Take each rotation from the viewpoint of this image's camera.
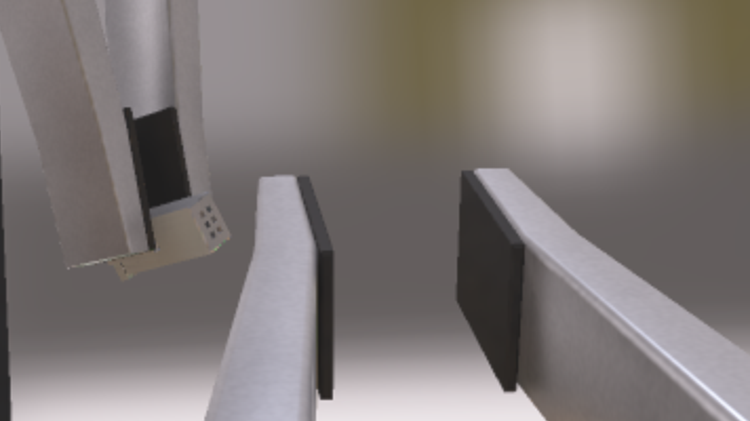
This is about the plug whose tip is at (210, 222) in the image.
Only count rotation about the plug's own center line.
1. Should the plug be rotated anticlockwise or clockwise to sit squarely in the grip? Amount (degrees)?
23° clockwise
